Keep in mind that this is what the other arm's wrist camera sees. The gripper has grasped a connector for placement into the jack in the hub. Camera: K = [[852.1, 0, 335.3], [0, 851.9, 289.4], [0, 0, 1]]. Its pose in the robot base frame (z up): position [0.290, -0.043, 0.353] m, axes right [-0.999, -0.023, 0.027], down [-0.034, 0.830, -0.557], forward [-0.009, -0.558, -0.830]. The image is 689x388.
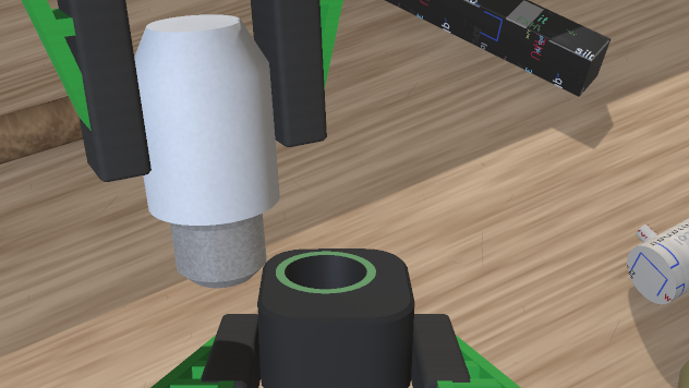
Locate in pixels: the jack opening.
(325, 271)
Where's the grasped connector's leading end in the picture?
(223, 273)
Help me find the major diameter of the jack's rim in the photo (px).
82
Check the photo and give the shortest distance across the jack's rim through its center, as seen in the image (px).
34
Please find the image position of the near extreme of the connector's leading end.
(221, 287)
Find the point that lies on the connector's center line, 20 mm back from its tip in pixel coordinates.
(210, 166)
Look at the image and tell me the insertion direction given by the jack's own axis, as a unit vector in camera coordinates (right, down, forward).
[0.00, 0.90, 0.44]
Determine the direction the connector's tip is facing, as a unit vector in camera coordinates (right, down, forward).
[0.05, 0.89, 0.46]
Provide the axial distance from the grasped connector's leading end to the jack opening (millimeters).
5.5
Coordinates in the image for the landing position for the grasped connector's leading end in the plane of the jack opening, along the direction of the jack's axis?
(224, 301)
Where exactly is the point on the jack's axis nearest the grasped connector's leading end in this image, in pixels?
(325, 245)
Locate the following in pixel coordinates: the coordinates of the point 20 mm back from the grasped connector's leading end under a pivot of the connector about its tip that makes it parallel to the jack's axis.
(216, 165)
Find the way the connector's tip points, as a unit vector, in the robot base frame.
[-0.08, 0.48, -0.87]
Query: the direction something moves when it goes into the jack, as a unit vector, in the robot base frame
[-0.03, 0.50, -0.86]
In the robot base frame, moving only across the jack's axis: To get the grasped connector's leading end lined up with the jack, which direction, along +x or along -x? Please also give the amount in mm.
17.9 mm -x
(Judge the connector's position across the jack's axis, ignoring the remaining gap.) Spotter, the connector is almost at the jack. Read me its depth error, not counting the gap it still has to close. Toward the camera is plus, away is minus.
+11.6 mm
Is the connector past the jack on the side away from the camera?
No
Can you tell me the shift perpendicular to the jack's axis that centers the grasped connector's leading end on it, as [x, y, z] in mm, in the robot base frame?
[-17.9, -11.6, -6.1]
